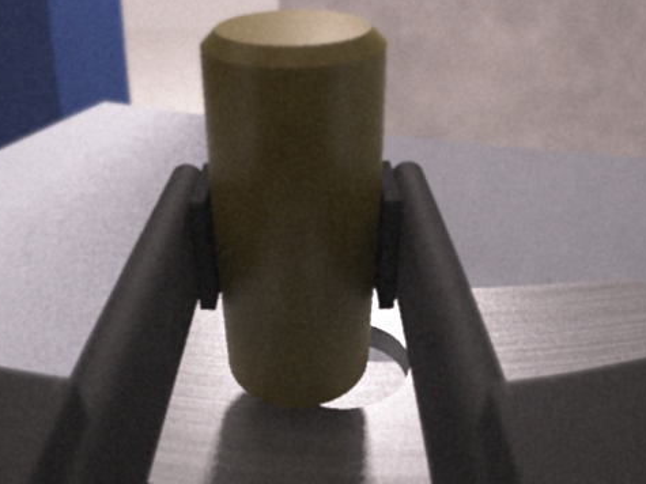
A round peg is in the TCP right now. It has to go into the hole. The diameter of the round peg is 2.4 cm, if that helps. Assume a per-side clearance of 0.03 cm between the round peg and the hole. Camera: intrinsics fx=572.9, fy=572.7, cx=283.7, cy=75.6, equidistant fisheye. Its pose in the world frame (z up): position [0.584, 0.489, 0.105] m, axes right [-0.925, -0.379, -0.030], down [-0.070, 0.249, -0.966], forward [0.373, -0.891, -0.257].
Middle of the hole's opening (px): (344, 361)
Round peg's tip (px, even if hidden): (298, 363)
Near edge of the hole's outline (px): (345, 408)
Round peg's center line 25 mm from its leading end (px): (296, 249)
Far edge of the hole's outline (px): (342, 321)
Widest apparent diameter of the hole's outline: 132 px
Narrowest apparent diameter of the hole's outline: 87 px
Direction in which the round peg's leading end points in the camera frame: [0.02, 0.95, 0.31]
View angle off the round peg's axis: 43°
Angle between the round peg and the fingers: 88°
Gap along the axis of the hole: 4.9 mm
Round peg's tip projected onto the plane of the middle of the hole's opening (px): (298, 381)
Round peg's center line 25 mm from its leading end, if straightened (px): (295, 245)

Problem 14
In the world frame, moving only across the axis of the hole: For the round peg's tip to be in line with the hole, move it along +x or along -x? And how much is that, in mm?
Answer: 6.0 mm -x

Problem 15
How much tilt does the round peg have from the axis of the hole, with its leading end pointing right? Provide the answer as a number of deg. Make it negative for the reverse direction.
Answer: -1

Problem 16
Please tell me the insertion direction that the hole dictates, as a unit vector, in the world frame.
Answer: [0.00, 0.00, -1.00]

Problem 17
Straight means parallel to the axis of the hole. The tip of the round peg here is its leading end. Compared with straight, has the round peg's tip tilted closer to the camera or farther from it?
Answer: Farther from the camera.

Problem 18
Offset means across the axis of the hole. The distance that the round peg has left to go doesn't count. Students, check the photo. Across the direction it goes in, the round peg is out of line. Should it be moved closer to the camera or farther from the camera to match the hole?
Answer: Farther

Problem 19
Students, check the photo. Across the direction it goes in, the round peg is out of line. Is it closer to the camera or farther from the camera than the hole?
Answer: Closer

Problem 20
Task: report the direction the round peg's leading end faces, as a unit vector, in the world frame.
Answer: [0.03, -0.05, -1.00]
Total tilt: 3°
